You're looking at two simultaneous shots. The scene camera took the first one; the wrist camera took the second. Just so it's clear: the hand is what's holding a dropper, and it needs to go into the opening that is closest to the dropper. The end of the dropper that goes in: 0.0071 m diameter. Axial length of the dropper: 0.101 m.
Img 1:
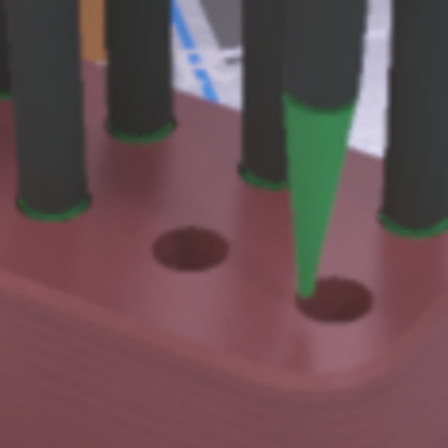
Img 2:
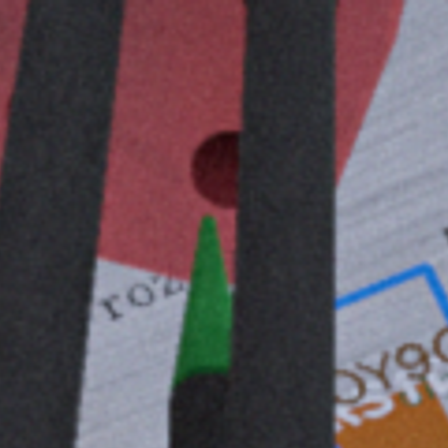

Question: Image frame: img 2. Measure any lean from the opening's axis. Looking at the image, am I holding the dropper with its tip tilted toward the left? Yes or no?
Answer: Yes
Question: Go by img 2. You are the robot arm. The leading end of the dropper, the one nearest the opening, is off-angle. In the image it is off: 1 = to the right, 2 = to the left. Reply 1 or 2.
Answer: 2
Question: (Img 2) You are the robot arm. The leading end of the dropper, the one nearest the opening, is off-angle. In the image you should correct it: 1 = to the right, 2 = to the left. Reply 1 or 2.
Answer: 1
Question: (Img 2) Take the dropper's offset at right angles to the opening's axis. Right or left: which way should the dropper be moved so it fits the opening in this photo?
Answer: right
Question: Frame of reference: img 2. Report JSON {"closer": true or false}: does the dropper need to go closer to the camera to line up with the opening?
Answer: {"closer": true}
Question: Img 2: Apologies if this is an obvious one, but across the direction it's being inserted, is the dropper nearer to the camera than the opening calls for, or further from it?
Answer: further
